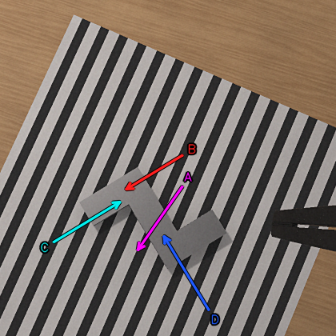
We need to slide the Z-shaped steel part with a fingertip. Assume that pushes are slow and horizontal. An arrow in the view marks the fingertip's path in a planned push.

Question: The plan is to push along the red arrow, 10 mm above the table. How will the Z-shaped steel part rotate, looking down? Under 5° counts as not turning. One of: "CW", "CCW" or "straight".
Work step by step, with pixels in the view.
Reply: The push goes from (182, 155) to (126, 189).
In the view, it goes mostly left.
The center of mass is at (152, 217).
The push's line passes above the center of mass.
Pushing left, above the center of mass, turns it counterclockwise.
Answer: CCW
